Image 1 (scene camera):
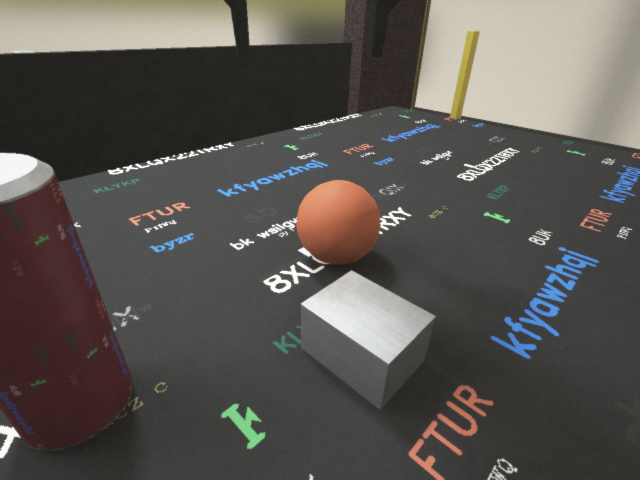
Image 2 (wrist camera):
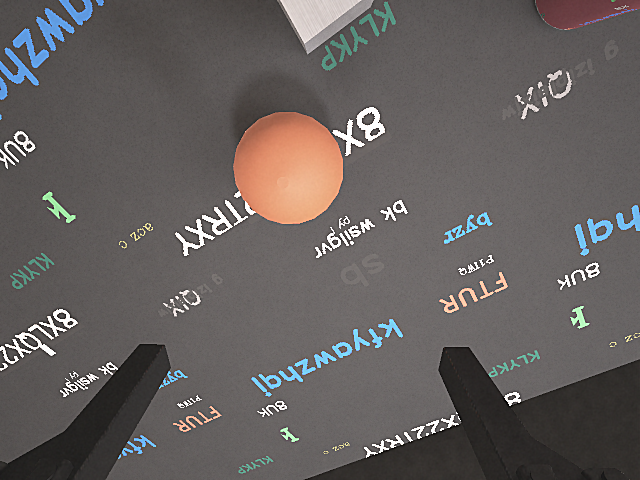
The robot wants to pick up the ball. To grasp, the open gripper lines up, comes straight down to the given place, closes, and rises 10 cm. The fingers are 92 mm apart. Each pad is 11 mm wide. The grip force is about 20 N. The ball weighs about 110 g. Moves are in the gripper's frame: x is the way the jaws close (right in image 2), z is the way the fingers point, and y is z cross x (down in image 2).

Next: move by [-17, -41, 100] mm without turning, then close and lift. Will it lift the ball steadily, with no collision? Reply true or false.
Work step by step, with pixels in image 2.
Open fingertips: [204, 174] and [361, 175]
Their height above the table: 60 mm
Way in: clear.
The fingers overlap it by 11 mm from their tips.
They meet a corner or a slope.
That's too steep for friction to hold.
Answer: false

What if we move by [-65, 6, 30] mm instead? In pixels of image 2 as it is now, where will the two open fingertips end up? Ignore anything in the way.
[54, 313] and [263, 315]

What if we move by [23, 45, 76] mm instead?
[275, 318] and [421, 319]

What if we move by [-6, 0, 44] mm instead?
[199, 285] and [394, 287]

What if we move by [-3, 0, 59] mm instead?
[216, 269] and [393, 271]
